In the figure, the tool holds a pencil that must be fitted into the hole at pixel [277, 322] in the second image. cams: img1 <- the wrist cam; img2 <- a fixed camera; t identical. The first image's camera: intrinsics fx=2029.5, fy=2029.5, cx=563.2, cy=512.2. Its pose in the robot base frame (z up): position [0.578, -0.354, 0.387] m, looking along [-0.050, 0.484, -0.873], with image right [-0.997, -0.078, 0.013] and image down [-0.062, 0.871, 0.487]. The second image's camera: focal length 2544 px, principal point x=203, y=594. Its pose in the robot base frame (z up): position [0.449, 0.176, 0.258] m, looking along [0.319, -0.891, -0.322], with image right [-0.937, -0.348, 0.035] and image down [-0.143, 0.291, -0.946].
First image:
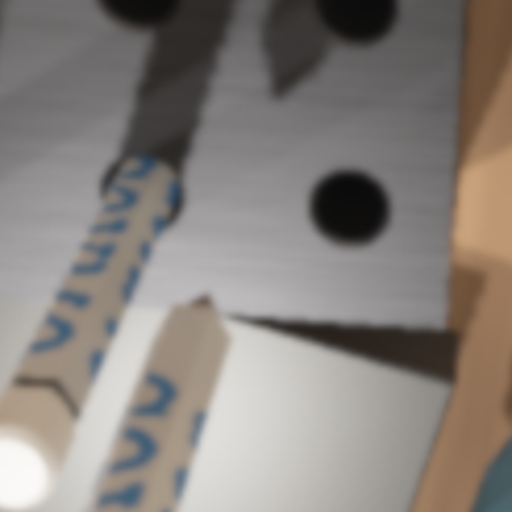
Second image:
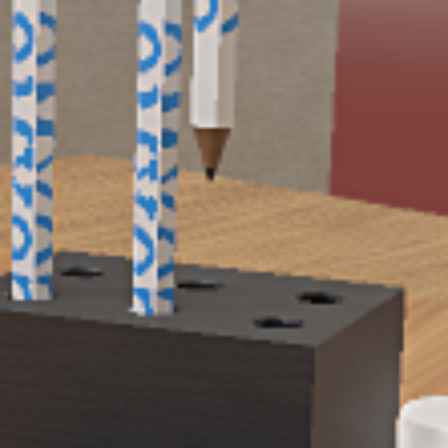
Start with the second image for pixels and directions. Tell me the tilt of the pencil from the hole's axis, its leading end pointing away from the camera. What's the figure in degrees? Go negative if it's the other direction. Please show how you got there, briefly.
If it were straight, the pencil would be seen about 81° from end-on
It's seen about 81° from end-on
Its back end leans 81 - 81 = 0°
So: 0

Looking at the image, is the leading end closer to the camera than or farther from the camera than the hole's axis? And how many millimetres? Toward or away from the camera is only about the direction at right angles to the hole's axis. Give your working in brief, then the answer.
The second image: leading end at x=210, y=181, hole at x=277, y=322
The first image: leading end at x=207, y=297, hole at x=349, y=208
Let g be the gap along the axis, d the offset away from the second image's camera, and s the offset to the right in the second image
s ≈ -13.5 mm
In the second image it looks 25.5 mm out along the axis: 0.98 g + 0.22 d = 25.5
In the first image it looks 13.1 mm out along the axis: 0.36 g - 0.81 d - 0.45 s = 13.1
Solving: g = 25.4 mm, d = 2.6 mm
So: 2.6 mm farther

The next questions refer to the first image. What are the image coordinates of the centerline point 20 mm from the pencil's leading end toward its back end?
x=179, y=374

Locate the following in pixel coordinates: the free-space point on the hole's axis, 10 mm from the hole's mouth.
x=343, y=239

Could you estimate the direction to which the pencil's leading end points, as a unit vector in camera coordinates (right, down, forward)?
[-0.01, -0.49, 0.87]

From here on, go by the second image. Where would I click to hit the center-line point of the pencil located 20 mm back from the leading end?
x=214, y=72

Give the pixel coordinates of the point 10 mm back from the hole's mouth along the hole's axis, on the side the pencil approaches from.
x=279, y=270

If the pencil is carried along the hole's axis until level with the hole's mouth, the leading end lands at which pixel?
x=205, y=316

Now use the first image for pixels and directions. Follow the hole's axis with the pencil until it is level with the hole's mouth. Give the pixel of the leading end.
x=236, y=214
